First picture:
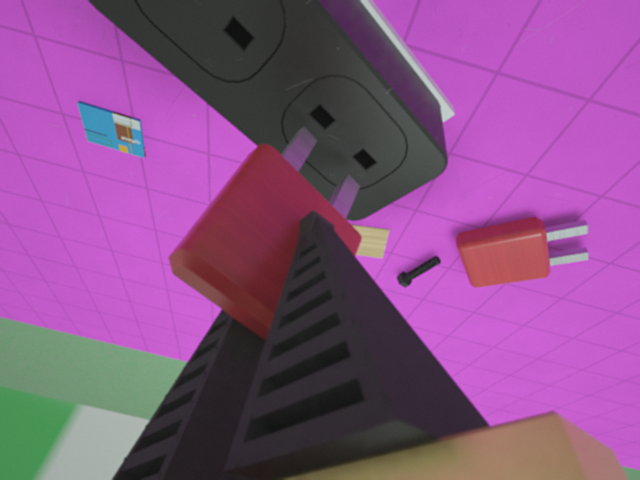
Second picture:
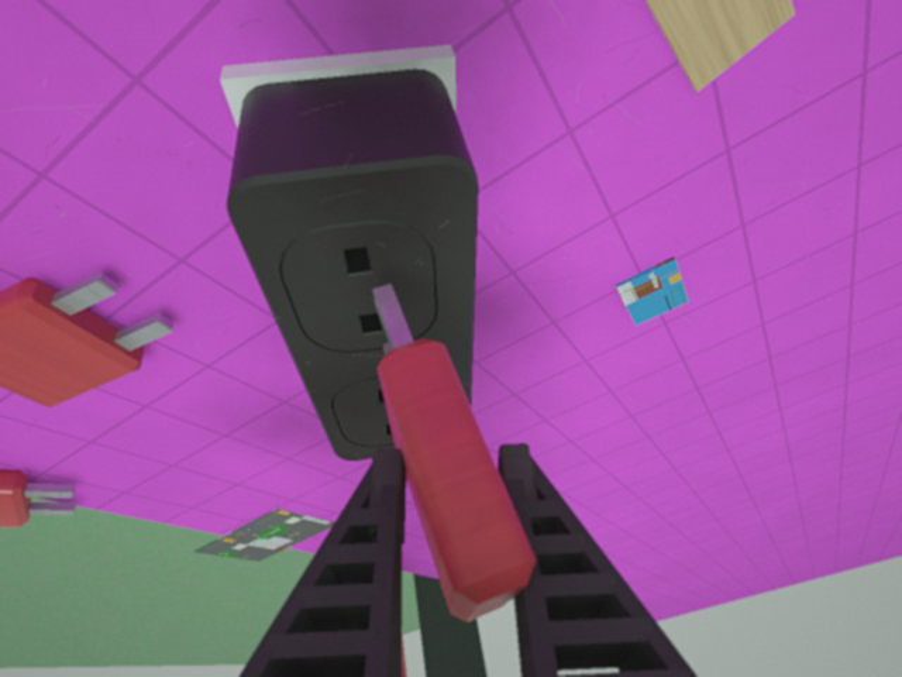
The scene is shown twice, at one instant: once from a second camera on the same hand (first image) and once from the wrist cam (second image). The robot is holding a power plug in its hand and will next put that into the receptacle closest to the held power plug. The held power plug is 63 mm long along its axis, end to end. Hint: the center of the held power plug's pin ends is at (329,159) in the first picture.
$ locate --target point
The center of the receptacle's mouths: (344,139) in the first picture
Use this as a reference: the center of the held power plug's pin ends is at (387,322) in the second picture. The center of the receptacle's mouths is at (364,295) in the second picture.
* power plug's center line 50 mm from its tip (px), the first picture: (266,273)
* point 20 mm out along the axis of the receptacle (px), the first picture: (337,174)
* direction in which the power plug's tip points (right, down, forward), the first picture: [0.35, -0.73, 0.58]
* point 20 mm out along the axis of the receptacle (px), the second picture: (371,361)
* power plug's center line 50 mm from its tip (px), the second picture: (464,531)
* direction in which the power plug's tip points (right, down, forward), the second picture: [-0.35, -0.80, 0.49]
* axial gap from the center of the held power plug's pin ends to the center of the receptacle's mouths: 8.7 mm
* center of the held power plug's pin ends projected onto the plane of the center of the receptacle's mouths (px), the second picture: (384,295)
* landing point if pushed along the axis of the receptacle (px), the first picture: (333,145)
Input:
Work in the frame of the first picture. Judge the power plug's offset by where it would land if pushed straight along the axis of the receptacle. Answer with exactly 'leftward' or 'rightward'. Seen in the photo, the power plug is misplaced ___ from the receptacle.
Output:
leftward
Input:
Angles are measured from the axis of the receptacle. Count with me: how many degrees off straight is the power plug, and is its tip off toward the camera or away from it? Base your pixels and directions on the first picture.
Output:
5 degrees, toward the camera.
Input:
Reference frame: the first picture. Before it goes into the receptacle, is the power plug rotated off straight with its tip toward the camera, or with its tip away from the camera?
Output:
It's rotated with its tip toward the camera.
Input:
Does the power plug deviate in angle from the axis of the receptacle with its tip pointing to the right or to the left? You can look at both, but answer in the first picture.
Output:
right
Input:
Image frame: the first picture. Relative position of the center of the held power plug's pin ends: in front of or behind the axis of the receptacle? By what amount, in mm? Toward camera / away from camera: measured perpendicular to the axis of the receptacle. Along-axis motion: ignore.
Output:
behind, 3.1 mm
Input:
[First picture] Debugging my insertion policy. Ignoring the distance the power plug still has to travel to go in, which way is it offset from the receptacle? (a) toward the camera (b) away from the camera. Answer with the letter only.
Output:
b
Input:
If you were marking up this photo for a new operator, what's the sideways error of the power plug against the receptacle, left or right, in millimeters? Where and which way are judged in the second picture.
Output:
Right, 4.6 mm
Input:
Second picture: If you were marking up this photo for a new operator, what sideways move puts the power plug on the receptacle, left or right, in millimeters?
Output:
Left, 4.6 mm
